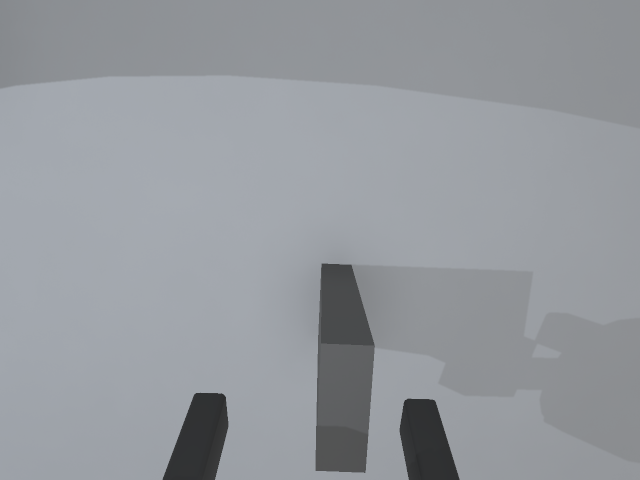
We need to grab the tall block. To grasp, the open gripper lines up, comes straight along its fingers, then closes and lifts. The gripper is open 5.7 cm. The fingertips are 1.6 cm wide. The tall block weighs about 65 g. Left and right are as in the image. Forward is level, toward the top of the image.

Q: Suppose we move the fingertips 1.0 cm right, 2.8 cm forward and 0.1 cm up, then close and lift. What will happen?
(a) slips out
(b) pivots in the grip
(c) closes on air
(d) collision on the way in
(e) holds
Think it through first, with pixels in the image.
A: Open fingertips: [257, 328] and [437, 333]
Their height above the table: 9.4 cm
Way in: clear.
The fingers overlap it by 0.7 cm from their tips.
Width at the pads: 1.6 cm
Once gripped, the pads press on it head-on.
Weight: about 65 g
Center of mass: [337, 341]
The pads can hold that.
Answer: e

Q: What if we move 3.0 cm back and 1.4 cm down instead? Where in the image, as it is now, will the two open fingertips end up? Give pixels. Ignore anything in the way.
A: [240, 457] and [390, 461]
